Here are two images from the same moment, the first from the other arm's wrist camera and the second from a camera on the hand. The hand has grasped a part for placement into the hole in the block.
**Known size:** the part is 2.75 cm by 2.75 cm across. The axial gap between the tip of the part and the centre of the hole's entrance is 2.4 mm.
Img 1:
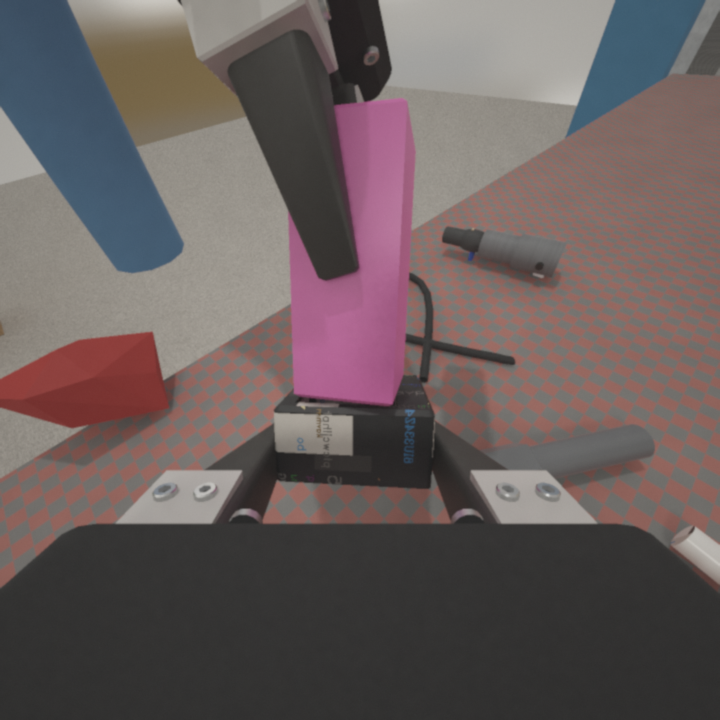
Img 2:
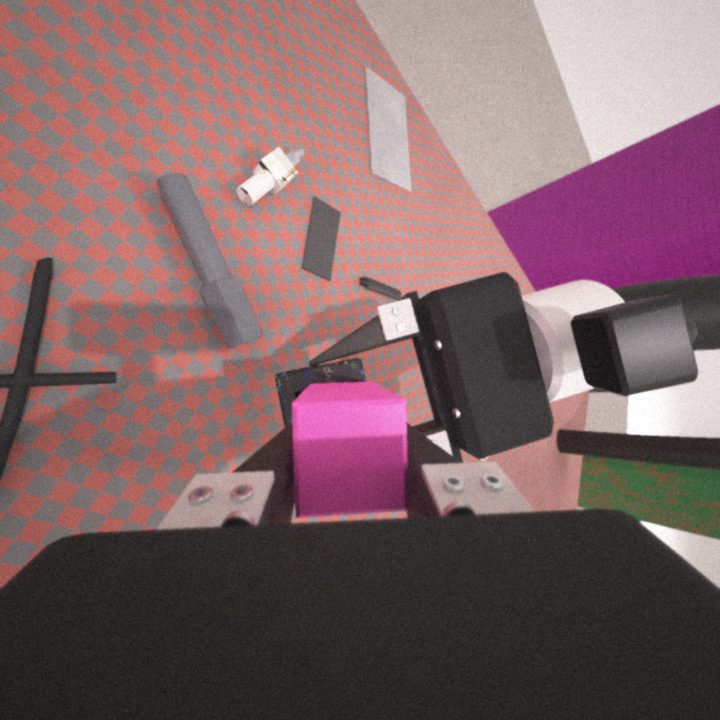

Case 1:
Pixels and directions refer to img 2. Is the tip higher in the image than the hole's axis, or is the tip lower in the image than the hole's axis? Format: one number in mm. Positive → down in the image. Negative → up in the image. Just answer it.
-3
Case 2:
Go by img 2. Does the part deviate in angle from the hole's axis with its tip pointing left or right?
Left
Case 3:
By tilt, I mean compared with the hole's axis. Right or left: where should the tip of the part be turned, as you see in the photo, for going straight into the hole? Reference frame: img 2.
right
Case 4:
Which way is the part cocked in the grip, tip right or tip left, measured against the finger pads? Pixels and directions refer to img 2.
Left
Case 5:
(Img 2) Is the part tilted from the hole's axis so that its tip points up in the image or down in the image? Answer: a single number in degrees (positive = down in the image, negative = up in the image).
1
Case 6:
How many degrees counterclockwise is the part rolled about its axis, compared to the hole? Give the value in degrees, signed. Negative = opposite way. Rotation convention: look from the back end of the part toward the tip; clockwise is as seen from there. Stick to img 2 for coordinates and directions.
-9
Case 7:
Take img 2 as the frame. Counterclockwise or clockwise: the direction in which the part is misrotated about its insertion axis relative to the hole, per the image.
clockwise
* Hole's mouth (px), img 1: (350, 389)
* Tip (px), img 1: (354, 386)
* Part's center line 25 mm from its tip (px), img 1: (355, 305)
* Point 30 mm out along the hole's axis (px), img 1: (350, 295)
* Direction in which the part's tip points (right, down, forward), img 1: [-0.02, 0.97, 0.25]
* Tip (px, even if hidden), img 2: (342, 412)
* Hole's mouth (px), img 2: (331, 417)
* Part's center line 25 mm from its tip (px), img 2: (344, 423)
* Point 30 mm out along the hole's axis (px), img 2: (328, 433)
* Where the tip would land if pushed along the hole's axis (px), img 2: (342, 411)
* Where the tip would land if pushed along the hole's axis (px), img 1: (354, 394)
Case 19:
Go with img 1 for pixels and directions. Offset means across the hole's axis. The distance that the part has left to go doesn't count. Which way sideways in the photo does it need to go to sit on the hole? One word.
left
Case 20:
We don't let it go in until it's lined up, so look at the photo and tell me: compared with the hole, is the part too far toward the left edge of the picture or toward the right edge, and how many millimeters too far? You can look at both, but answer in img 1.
Toward the right edge, 1 mm
